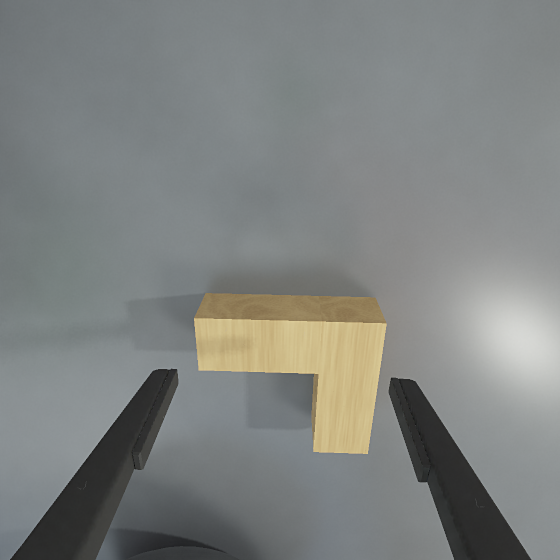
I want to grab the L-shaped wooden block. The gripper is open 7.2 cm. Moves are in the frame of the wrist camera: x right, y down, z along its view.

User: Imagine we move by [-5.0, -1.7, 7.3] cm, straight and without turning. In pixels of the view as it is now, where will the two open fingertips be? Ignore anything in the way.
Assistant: [119, 310] and [254, 315]

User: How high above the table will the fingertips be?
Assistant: -1.1 cm

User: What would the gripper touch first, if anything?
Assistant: The L-shaped wooden block
